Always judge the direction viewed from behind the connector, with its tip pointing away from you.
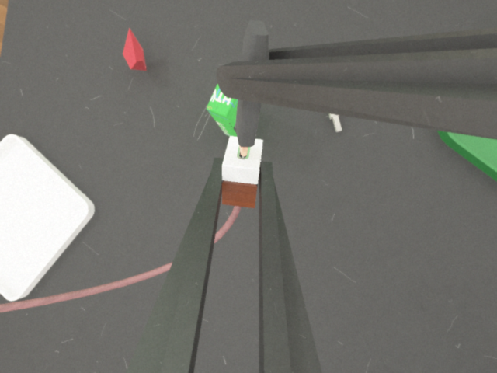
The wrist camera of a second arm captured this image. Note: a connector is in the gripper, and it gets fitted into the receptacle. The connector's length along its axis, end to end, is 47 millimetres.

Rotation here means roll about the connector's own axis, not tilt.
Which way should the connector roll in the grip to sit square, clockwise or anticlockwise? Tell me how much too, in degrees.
anticlockwise, 31°
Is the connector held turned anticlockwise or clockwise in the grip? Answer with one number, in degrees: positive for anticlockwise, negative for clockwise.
-31
